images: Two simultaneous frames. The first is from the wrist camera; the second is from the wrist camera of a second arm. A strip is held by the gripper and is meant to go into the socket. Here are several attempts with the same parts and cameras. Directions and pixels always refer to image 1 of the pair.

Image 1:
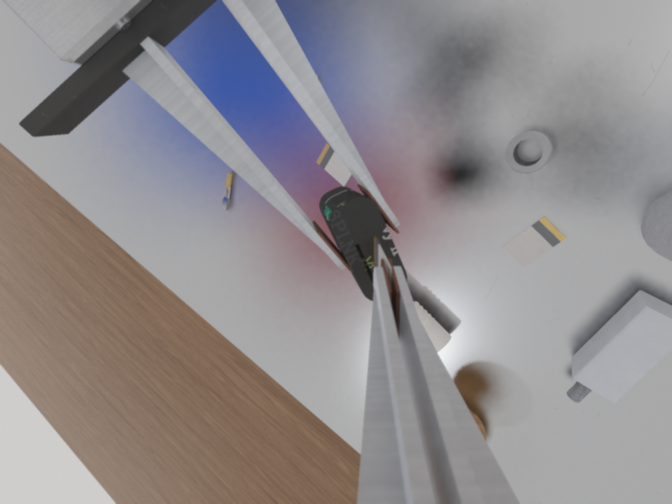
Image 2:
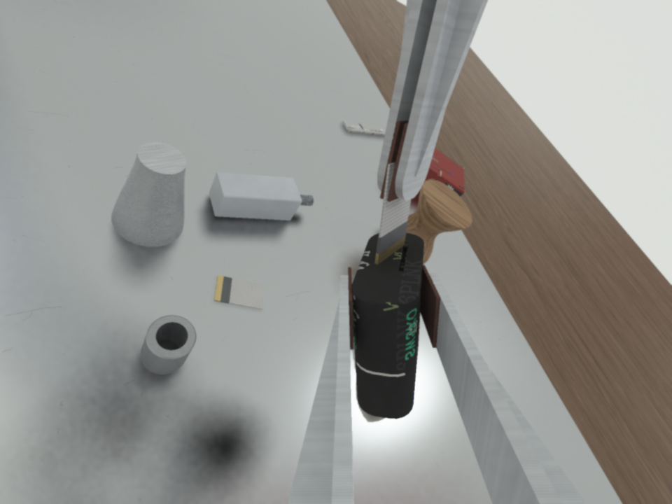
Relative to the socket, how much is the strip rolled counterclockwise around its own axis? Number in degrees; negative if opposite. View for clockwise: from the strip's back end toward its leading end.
-22
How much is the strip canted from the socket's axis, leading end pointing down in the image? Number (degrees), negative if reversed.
-6
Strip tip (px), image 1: (375, 258)
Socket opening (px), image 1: (366, 265)
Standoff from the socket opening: 1.2 mm

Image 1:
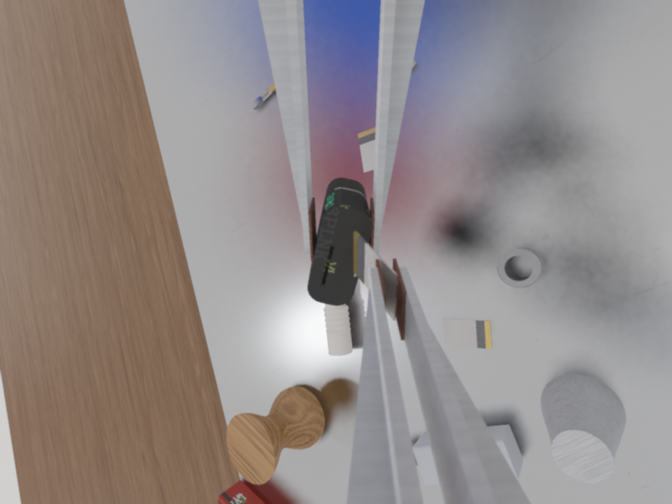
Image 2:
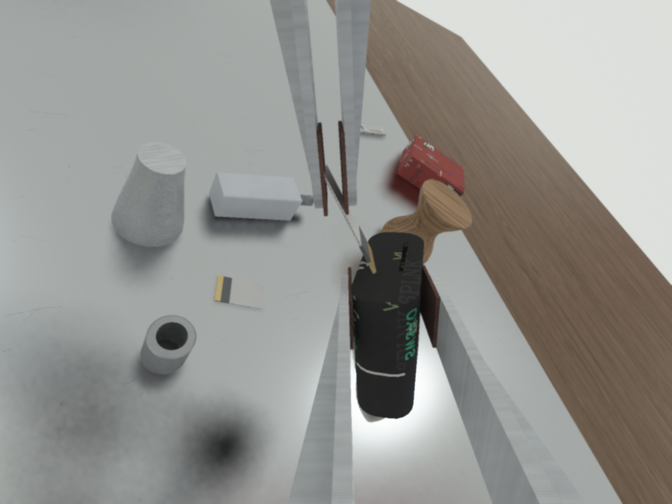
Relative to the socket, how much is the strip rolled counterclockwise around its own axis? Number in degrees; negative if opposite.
16
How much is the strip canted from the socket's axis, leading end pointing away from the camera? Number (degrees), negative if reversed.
-7
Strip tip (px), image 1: (354, 252)
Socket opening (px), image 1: (327, 267)
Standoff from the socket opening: 4.2 mm

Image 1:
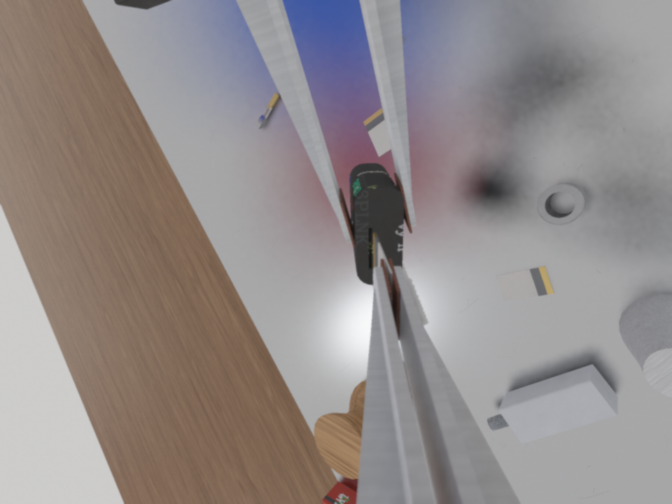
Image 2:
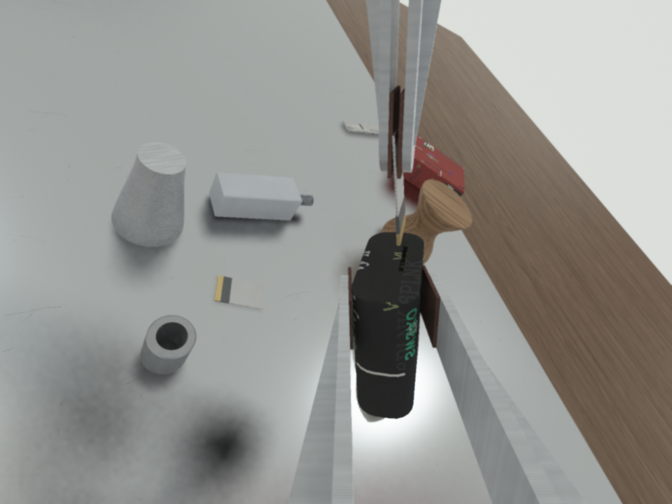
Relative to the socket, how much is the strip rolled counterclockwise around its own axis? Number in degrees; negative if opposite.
0
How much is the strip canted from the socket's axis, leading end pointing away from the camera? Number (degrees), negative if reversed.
-3
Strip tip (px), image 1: (374, 253)
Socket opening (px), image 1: (370, 249)
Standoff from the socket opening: 10.5 mm

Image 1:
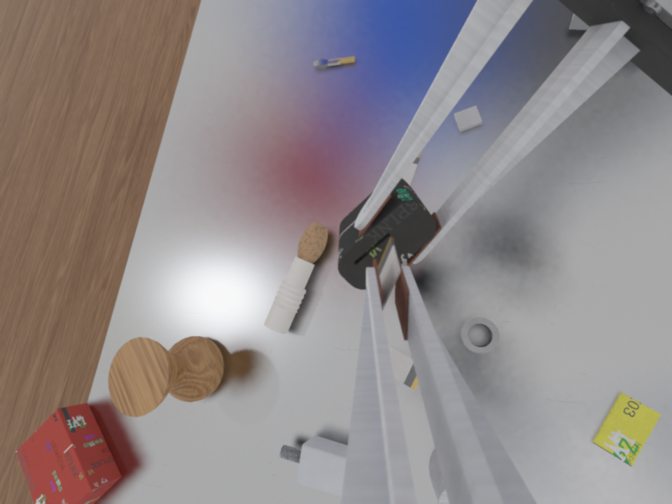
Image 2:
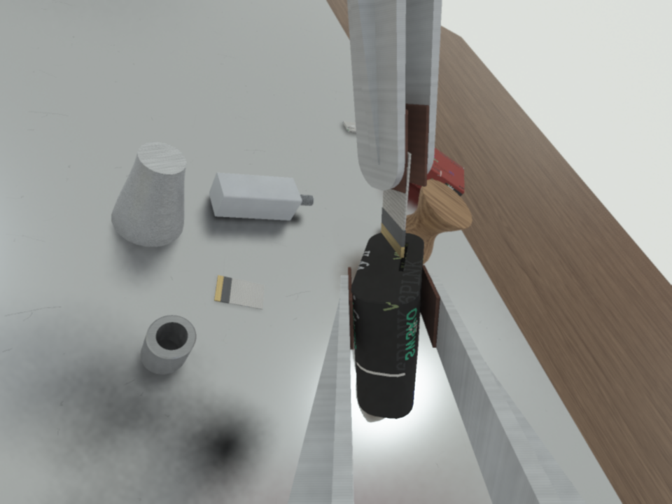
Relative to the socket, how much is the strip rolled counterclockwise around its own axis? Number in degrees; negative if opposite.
27
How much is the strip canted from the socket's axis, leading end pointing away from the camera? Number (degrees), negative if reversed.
2
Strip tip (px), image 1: (382, 257)
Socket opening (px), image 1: (371, 249)
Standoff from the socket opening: 5.9 mm

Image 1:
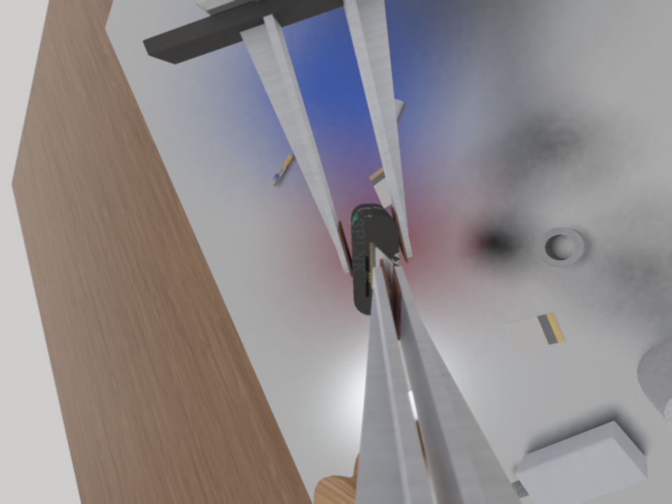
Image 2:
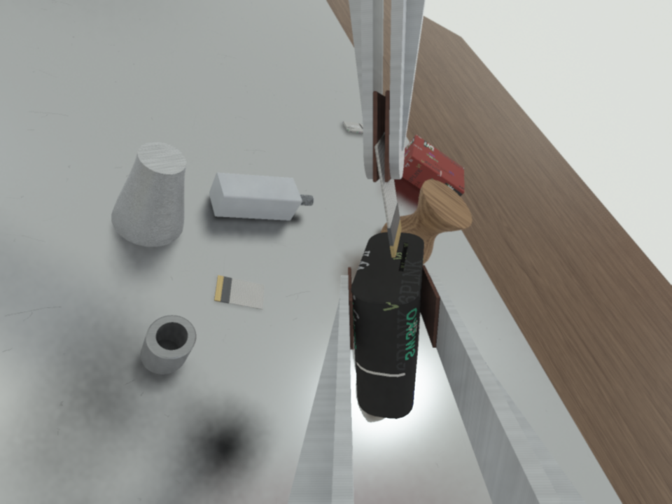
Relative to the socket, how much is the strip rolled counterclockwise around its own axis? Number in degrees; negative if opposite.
0
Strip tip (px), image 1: (371, 264)
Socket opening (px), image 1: (367, 277)
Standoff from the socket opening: 10.2 mm
